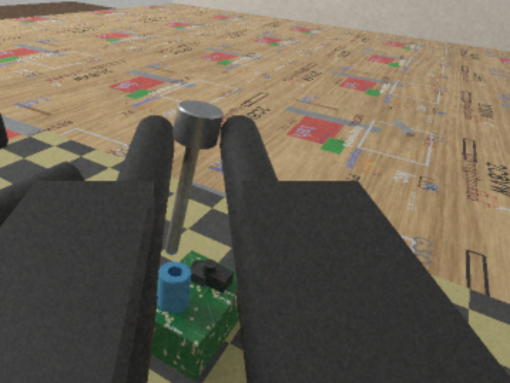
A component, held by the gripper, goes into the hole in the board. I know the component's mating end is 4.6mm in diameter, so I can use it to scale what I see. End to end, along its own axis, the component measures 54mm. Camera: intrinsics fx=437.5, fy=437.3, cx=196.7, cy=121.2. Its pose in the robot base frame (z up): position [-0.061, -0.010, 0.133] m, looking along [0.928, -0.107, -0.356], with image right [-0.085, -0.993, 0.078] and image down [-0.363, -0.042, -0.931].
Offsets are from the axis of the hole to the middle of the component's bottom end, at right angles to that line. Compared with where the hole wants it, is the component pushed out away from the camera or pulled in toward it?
Pushed out
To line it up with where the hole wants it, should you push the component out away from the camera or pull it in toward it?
Pull in
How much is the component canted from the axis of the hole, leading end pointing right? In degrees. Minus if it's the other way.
-7
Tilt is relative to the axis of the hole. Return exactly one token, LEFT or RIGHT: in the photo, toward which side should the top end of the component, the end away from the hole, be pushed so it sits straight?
LEFT
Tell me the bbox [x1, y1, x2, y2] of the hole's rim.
[167, 266, 182, 276]
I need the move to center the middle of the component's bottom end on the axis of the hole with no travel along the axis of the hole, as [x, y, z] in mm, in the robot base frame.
[-2.3, -1.9, 0.0]
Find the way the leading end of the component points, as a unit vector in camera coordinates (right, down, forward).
[-0.19, 0.92, 0.34]
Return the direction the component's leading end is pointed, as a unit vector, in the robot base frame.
[0.00, 0.11, -0.99]
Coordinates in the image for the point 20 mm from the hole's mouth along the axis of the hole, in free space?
(178, 222)
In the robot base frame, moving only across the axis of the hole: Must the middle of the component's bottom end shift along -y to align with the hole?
yes
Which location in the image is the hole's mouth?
(175, 271)
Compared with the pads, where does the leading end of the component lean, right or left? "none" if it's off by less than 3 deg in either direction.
left
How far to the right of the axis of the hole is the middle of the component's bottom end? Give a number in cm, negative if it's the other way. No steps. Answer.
-0.2
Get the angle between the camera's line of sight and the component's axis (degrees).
53 deg
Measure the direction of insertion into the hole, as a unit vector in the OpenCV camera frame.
[-0.08, 0.93, 0.36]
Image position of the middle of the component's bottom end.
(170, 253)
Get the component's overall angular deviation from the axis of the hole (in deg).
7 deg
